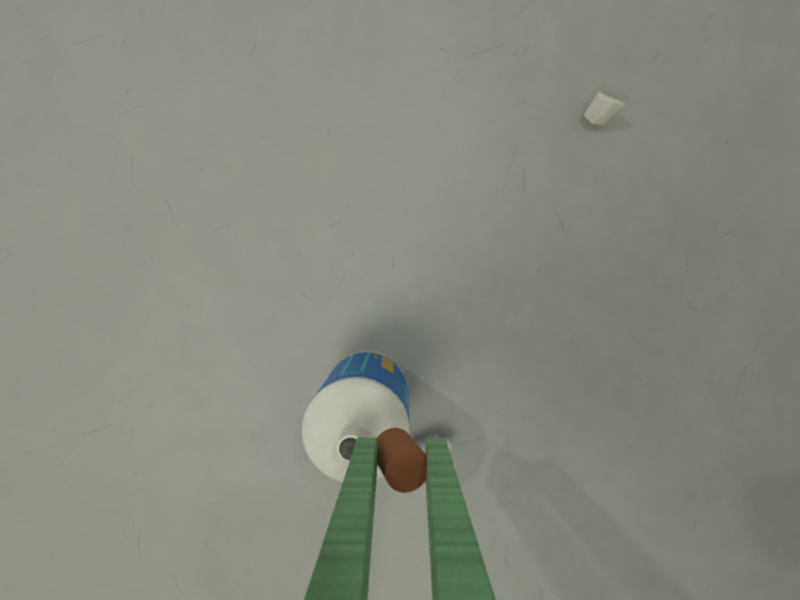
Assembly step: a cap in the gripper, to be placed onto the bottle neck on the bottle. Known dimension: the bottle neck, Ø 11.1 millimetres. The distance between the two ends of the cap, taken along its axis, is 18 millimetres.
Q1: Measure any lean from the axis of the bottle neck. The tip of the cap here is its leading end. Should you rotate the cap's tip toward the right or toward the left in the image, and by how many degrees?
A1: Toward the right, 17.0°
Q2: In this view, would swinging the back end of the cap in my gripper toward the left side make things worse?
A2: No
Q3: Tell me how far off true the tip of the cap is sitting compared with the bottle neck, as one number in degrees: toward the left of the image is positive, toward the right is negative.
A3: 17.0°
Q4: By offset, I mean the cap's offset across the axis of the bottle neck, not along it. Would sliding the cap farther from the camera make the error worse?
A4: No
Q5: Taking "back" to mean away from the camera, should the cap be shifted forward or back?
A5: back
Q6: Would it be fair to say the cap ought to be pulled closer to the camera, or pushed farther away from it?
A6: pushed
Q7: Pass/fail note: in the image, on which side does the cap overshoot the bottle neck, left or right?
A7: Right
